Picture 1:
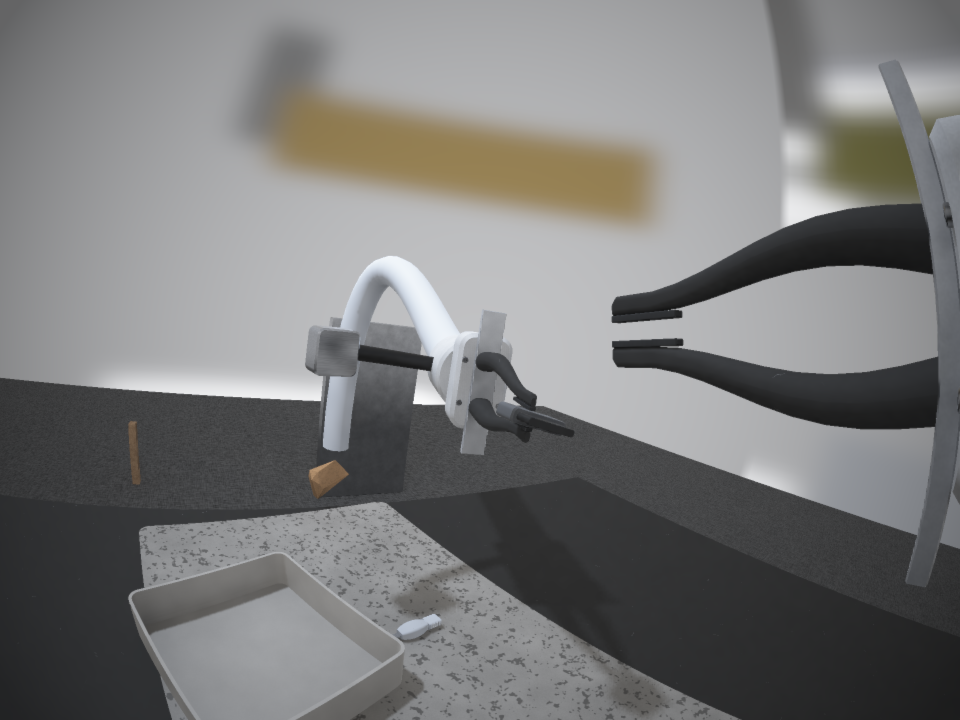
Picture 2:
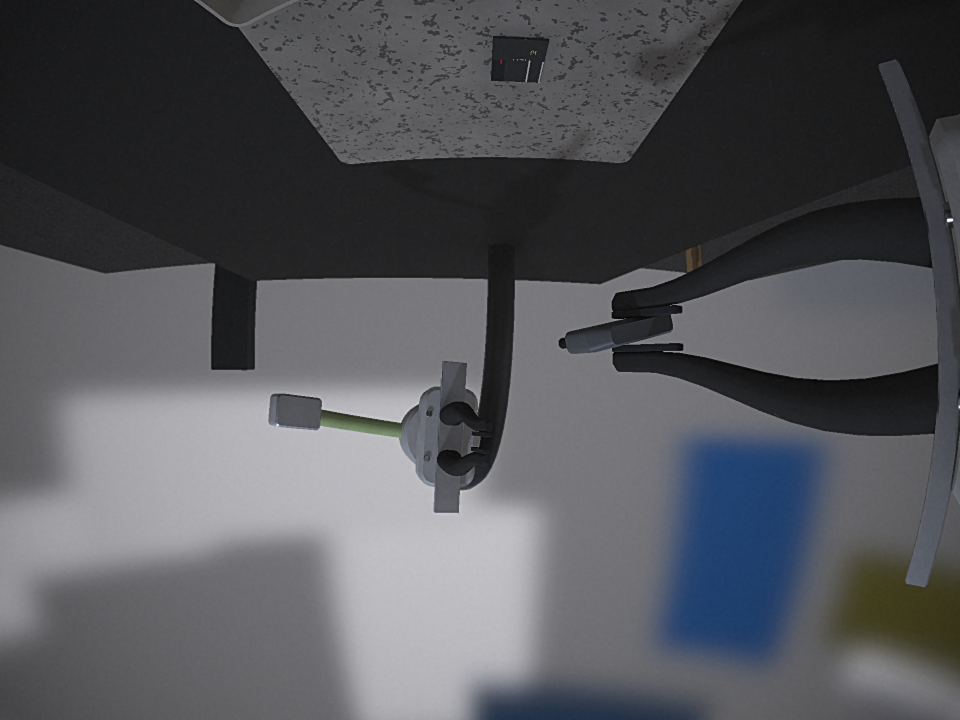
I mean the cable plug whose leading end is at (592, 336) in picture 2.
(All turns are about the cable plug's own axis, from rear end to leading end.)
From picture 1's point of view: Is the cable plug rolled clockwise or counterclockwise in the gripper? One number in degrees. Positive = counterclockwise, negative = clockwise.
-13

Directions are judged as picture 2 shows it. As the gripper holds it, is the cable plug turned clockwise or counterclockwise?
Counterclockwise

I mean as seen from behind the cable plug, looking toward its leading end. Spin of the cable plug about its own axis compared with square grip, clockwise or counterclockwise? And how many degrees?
13 degrees counterclockwise

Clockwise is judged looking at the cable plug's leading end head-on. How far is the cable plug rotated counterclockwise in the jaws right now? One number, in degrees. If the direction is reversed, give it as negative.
-13

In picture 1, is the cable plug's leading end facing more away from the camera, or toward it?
Toward
